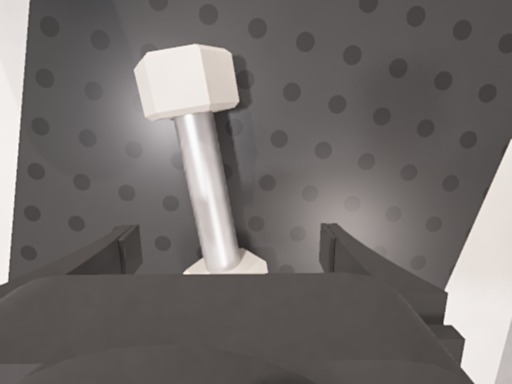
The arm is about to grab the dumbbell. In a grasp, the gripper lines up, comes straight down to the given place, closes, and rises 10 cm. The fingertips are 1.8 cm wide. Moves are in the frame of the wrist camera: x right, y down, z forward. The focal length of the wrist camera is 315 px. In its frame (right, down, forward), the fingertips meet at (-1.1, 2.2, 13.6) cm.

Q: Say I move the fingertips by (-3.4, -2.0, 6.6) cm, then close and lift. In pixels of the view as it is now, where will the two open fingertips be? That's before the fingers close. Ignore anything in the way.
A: (126, 195) and (246, 194)

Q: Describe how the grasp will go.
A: It's held firmly, and lifts cleanly.

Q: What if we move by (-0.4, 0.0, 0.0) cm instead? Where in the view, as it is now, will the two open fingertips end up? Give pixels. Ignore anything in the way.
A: (132, 243) and (310, 242)

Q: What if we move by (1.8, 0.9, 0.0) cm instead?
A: (183, 264) and (361, 262)

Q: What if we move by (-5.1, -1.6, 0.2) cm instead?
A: (25, 206) and (201, 204)

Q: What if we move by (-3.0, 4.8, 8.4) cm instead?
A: (143, 292) and (253, 291)
